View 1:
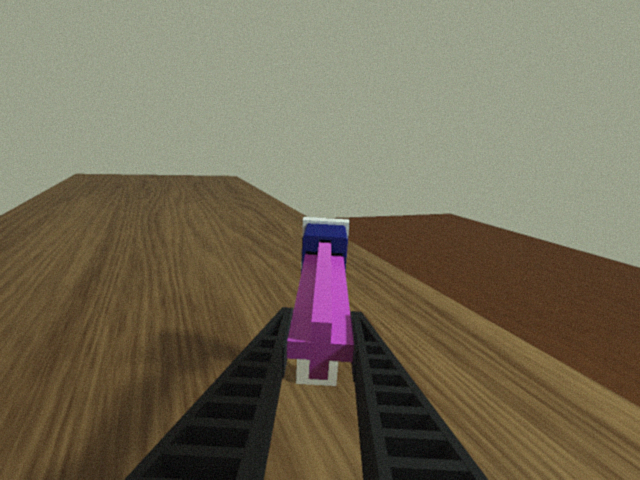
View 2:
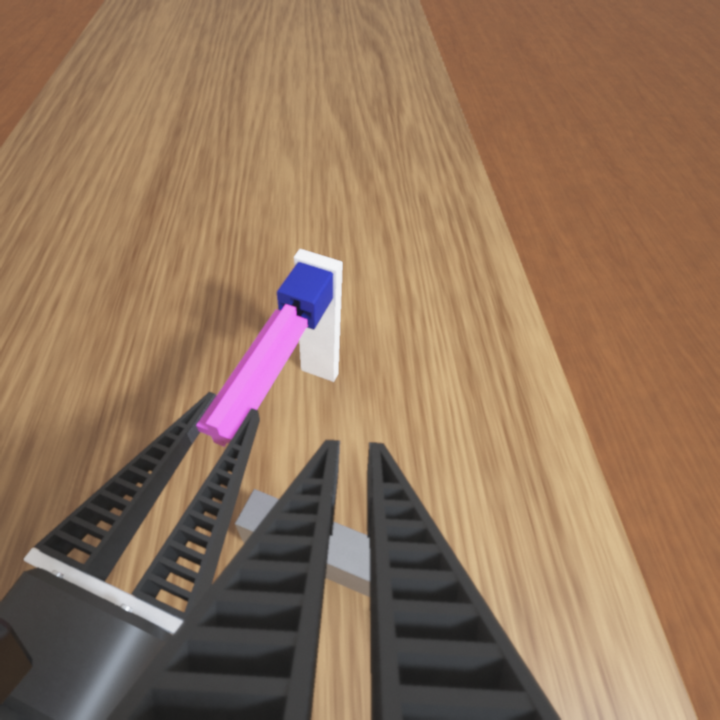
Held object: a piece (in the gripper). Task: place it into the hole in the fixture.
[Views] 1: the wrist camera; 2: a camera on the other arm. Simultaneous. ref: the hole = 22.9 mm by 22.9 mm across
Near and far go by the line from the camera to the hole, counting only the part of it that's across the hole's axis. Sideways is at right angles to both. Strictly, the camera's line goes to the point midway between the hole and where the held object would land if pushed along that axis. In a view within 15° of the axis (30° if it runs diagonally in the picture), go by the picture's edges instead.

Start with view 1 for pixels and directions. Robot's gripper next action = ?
It's lined up and straight, so slide it straight in.
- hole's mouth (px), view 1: x=324, y=257
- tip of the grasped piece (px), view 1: x=323, y=261
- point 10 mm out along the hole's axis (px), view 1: x=323, y=263
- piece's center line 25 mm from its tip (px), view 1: x=323, y=276
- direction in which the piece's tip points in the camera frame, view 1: [0.01, -0.29, 0.96]
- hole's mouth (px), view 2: x=295, y=311
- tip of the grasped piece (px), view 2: x=291, y=317
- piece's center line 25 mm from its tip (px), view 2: x=274, y=345
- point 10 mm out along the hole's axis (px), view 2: x=289, y=321
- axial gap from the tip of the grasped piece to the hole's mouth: 6 mm
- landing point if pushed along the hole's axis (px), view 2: x=295, y=311
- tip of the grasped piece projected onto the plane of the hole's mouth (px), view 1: x=324, y=257
